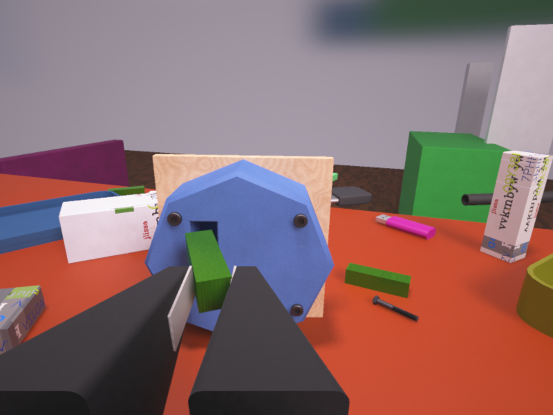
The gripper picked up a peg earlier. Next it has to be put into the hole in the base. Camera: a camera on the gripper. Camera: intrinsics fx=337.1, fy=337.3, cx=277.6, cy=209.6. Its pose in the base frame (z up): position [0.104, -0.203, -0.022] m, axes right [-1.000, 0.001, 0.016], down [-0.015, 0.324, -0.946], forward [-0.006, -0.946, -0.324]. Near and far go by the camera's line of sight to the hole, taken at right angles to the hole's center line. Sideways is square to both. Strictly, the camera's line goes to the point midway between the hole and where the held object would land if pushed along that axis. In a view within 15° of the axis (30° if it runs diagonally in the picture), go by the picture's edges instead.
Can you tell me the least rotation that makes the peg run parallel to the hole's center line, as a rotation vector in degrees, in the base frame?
[-1, 0, -19]

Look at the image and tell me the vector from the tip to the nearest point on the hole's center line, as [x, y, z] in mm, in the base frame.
[0.0, 0.0, 0.0]

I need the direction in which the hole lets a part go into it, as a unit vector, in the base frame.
[0.00, -1.00, 0.00]

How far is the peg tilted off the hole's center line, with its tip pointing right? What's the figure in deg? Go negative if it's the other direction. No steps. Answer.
-16

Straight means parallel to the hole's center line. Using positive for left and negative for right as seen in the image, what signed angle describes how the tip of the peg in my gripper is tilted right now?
16°

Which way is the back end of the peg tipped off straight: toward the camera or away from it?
The back end is tipped toward the camera.

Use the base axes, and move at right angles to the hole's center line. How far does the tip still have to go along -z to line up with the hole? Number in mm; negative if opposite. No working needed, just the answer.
0.0

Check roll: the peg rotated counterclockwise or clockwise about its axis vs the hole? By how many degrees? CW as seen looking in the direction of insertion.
1° counterclockwise

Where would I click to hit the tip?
(199, 243)

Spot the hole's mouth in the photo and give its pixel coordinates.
(203, 234)

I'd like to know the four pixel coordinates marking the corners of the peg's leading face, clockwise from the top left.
(184, 233), (211, 229), (213, 253), (187, 257)

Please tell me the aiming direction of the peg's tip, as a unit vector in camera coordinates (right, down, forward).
[-0.33, -0.30, 0.90]

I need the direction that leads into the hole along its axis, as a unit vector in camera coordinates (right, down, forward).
[0.00, -0.32, 0.95]

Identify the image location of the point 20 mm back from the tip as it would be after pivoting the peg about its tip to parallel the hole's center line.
(186, 268)

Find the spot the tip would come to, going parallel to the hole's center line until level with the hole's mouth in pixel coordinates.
(203, 234)
